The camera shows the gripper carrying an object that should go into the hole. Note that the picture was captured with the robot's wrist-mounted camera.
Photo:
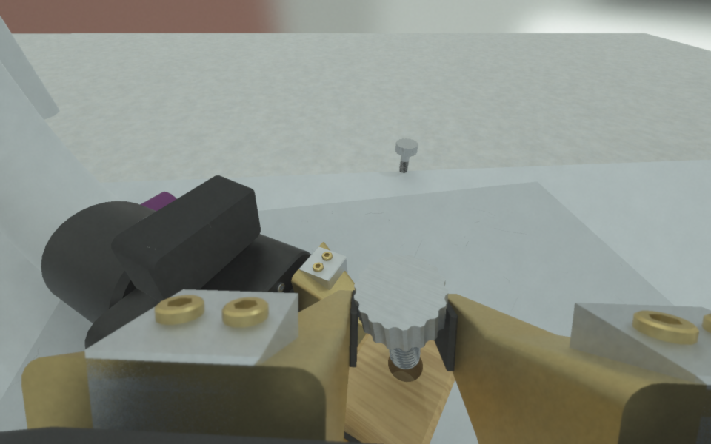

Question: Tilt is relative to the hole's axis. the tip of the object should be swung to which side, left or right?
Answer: left

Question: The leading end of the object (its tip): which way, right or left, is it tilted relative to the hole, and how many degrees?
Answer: Right, 6°

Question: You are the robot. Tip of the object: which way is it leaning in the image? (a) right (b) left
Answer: a

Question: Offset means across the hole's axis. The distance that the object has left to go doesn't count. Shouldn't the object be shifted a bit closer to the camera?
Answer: Yes

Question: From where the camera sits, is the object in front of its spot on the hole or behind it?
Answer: behind

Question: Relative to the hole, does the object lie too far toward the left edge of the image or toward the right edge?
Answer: It lies too far toward the left edge.
